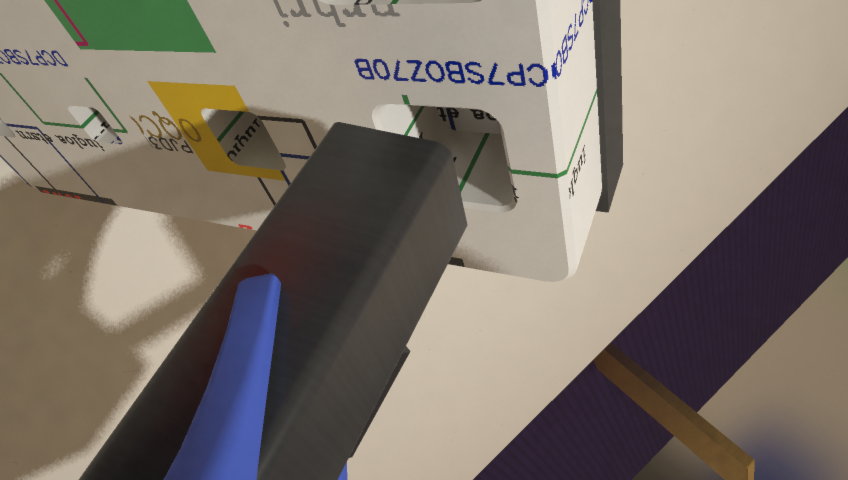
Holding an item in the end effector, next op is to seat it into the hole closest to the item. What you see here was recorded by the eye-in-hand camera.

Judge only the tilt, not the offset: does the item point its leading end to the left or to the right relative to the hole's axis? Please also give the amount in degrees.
right, 1°
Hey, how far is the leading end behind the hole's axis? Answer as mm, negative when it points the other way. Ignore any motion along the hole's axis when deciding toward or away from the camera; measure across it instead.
-9
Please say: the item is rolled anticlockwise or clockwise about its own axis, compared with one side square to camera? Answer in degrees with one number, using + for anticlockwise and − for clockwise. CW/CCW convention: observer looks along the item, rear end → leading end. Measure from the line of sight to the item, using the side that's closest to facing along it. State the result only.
32
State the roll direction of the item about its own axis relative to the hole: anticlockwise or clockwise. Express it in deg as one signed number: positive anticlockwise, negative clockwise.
-5
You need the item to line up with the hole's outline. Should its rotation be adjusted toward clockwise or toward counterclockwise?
It should be adjusted toward counterclockwise.
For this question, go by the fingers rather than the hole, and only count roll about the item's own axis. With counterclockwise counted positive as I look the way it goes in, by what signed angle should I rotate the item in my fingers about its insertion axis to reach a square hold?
5°
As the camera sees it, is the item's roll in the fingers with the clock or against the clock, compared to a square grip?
with the clock
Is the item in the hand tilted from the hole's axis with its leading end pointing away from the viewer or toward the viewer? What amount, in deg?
toward, 4°
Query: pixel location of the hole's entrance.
(445, 160)
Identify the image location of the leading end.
(401, 178)
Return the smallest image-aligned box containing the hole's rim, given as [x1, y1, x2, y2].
[371, 106, 514, 211]
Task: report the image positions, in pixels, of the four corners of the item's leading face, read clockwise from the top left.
(328, 119), (449, 144), (469, 232), (363, 204)
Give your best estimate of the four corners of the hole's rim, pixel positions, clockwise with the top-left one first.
(371, 106), (495, 114), (514, 211), (405, 197)
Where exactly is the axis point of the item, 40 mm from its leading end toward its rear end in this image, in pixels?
(283, 373)
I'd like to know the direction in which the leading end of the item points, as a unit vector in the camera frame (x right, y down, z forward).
[0.42, -0.77, 0.48]
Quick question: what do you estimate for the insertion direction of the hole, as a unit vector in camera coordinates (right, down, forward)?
[0.38, -0.75, 0.54]
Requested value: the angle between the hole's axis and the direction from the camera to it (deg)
50°
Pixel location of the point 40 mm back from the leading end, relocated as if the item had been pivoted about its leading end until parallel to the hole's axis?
(291, 372)
